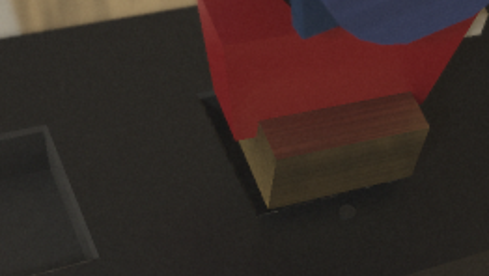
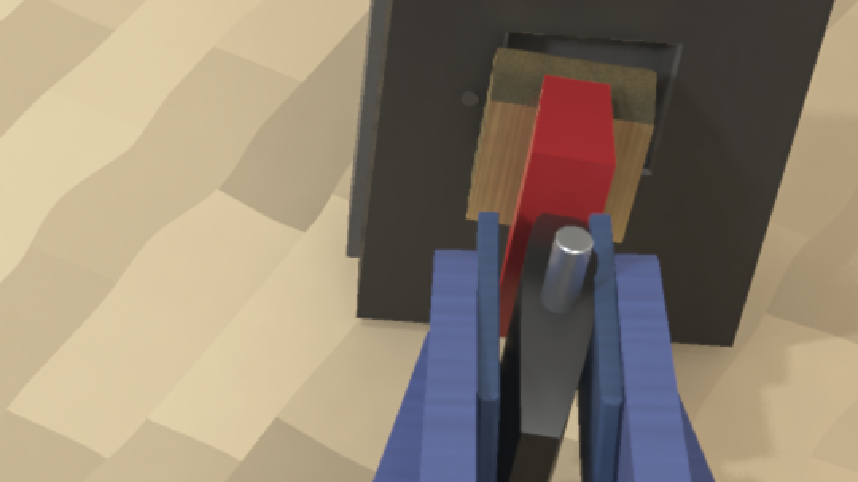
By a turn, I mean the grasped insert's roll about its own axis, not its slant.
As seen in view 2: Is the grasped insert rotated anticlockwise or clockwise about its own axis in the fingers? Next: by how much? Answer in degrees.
Clockwise, 7°
